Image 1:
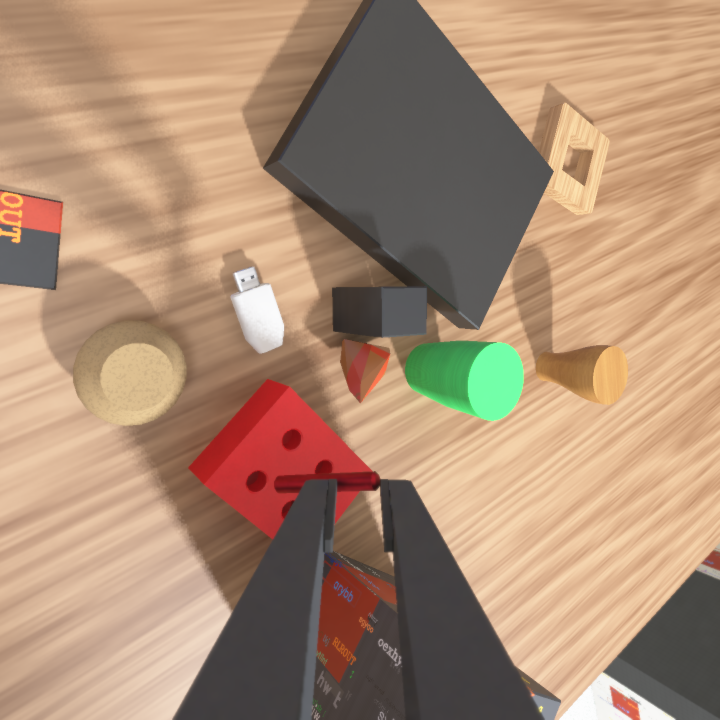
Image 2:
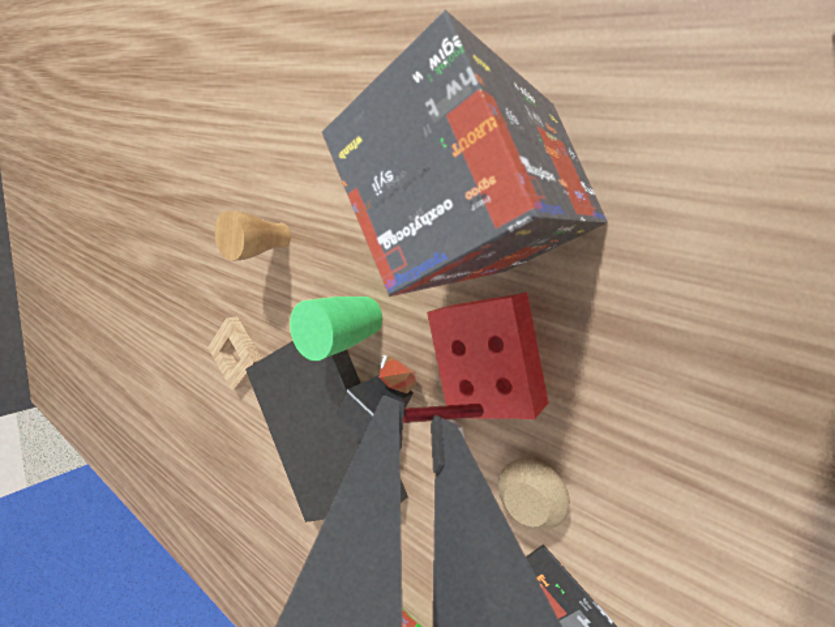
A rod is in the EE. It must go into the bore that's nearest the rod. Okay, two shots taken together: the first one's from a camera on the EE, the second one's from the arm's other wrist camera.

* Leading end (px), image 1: (277, 484)
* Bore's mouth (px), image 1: (257, 482)
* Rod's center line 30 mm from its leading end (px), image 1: (366, 481)
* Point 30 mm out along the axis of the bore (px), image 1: (297, 513)
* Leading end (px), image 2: (481, 410)
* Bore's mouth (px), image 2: (503, 386)
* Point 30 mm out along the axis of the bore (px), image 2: (471, 412)
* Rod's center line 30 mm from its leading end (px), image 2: (409, 415)
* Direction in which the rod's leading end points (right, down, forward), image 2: [0.92, 0.03, 0.39]
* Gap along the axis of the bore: 18 mm
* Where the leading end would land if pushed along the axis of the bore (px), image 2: (498, 395)
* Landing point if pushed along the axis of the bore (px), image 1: (255, 468)
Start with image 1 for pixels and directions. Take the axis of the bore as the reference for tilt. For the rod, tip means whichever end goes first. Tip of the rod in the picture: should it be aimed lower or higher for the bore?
higher
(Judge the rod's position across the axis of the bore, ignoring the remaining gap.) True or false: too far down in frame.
False
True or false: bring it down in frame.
True
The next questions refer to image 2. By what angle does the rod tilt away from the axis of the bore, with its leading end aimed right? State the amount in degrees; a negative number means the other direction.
34
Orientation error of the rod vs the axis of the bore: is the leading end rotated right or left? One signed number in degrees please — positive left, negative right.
-34
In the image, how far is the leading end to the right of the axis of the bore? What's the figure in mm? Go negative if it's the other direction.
-2
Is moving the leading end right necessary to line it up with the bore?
Yes
